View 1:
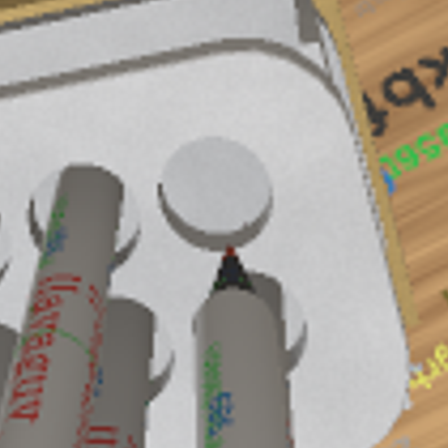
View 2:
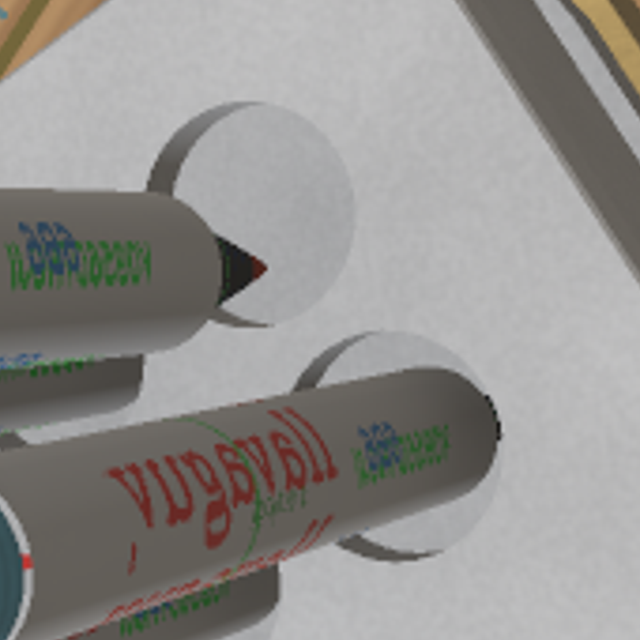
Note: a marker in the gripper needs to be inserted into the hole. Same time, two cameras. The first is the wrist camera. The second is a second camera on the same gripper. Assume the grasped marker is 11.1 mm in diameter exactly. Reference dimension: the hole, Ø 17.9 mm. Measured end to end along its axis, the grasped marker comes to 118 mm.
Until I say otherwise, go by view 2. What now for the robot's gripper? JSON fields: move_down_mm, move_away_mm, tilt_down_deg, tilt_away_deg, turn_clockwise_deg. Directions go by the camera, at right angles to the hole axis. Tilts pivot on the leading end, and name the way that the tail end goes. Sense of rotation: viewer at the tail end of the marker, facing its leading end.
{"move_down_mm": -4.2, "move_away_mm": 3.4, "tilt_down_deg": 1, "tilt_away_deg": 1, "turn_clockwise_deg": 0}

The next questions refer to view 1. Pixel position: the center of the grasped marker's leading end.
(230, 248)

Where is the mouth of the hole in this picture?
(215, 194)

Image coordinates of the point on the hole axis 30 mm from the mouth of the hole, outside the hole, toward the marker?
(214, 297)

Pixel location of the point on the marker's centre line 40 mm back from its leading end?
(239, 407)

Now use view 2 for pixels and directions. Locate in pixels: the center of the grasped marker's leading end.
(259, 268)

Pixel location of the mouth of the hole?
(247, 214)

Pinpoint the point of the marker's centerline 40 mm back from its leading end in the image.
(38, 276)

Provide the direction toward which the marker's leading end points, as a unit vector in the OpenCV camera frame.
[0.45, -0.02, 0.89]

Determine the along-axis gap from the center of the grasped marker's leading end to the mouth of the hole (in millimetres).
6.8 mm

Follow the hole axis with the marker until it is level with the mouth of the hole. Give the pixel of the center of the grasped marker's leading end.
(291, 265)

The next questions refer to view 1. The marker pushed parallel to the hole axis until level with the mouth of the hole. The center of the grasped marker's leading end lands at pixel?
(230, 226)
